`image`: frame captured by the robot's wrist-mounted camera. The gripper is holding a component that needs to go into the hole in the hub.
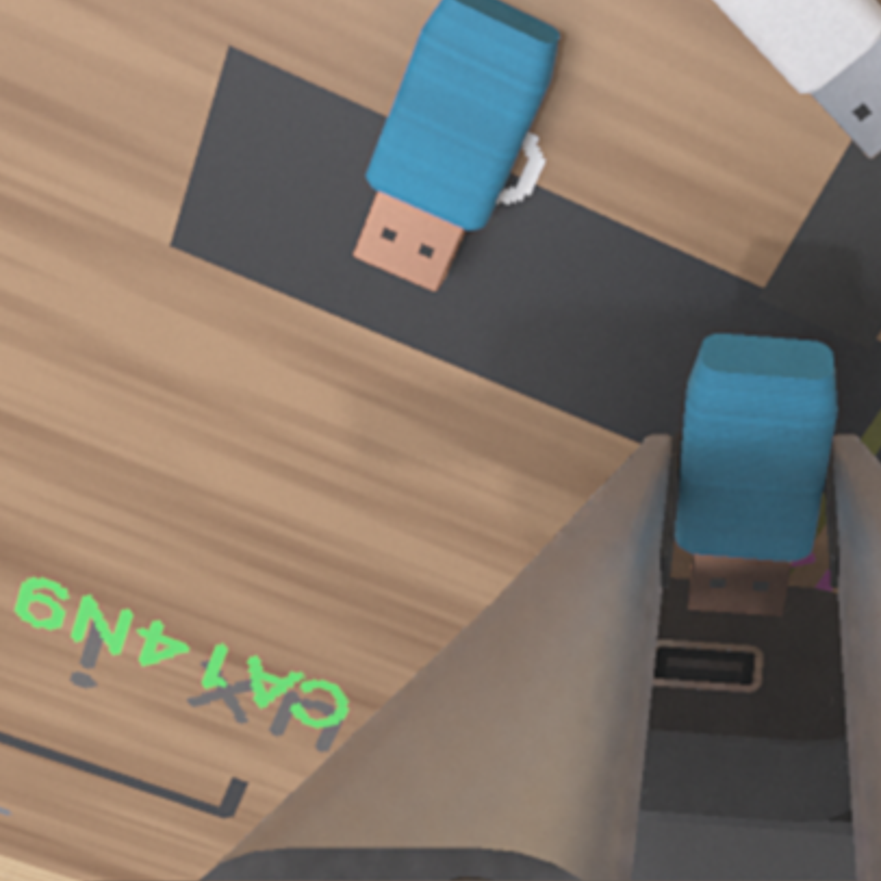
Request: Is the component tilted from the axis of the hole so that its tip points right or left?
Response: left

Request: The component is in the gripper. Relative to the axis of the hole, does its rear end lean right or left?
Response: right

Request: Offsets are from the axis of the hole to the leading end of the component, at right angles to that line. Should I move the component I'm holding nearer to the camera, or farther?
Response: I should move it nearer.

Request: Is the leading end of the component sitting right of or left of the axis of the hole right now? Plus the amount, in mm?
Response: right, 4 mm

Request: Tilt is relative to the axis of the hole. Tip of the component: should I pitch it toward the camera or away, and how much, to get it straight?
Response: Toward, 6°

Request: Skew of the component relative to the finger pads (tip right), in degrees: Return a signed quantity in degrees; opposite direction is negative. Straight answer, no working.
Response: -6

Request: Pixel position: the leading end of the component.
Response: [736, 599]

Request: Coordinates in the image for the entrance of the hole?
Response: [704, 665]

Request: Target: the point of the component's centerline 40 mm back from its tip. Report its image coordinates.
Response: [766, 362]

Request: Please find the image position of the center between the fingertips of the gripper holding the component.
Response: [752, 447]

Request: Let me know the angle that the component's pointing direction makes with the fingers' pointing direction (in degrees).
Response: 83°

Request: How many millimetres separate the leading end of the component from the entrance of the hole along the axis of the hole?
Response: 7 mm

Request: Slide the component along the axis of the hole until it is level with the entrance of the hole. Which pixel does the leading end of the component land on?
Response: [734, 637]

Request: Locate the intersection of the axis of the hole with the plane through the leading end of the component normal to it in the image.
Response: [705, 626]

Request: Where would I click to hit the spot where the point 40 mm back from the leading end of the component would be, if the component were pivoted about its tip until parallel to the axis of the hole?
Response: [746, 336]
